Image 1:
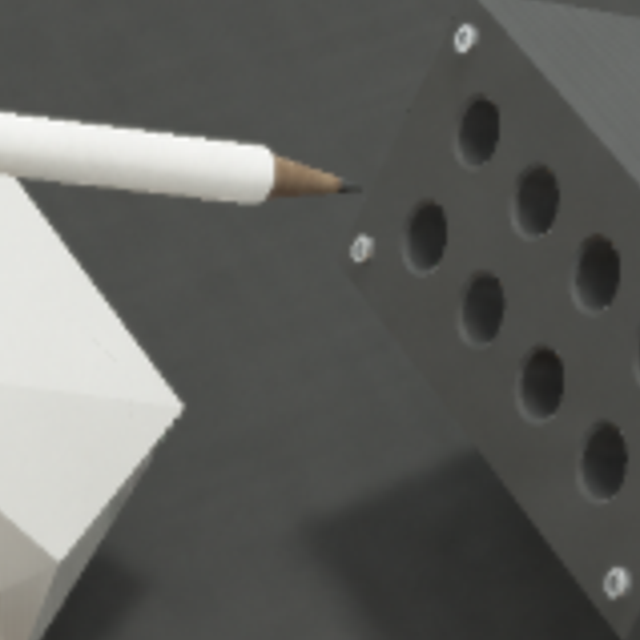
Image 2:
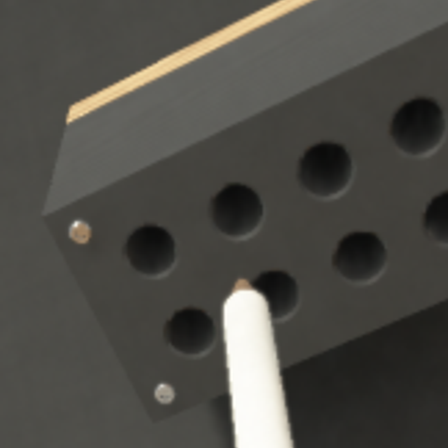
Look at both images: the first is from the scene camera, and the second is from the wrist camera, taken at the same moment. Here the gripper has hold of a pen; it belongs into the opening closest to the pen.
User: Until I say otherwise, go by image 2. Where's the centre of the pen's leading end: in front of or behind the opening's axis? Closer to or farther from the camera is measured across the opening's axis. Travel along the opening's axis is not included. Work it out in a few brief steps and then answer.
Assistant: Image 2: leading end at (241, 276), opening at (236, 212)
Image 1: leading end at (360, 188), opening at (533, 201)
Let g be the gap along the axis, d the offset away from image 2's camera, and s the offset to the right in image 2
s ≈ 0.4 mm
In image 2 it looks 10.6 mm out along the axis: 0.34 g + 0.94 d = 10.6
In image 1 it looks 23.0 mm out along the axis: 0.8 g + 0.47 d - 0.37 s = 23.0
Solving: g = 28.3 mm, d = 1.0 mm
=> behind
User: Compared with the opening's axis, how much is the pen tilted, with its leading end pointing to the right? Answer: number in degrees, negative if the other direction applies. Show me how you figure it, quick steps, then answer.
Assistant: Leading end at (241, 276)
50 mm back along its center line: (257, 395)
If it were straight, that would be at (245, 409)
The difference has a component of 12.5 px to the right
At about 6.8 px/mm, that's 12.5 / 6.8 = 1.8 mm
Its back end leans asin(1.8 / 50) = 2° that way, so its leading end points to the left
=> -2
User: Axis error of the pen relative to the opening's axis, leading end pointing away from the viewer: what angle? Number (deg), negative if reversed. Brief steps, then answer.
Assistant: Leading end at (241, 276)
50 mm back along its center line: (257, 395)
If it were straight, that would be at (245, 409)
The difference has a component of 13.8 px toward the viewer
At about 6.24 px/mm, that's 13.8 / 6.24 = 2.2 mm
Its back end leans asin(2.2 / 50) = 3° that way, so its leading end points away from the viewer
=> 3
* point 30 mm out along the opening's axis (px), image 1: (353, 179)
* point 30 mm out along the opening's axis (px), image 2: (238, 273)
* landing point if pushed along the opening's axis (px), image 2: (239, 218)
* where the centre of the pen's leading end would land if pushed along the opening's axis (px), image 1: (529, 209)
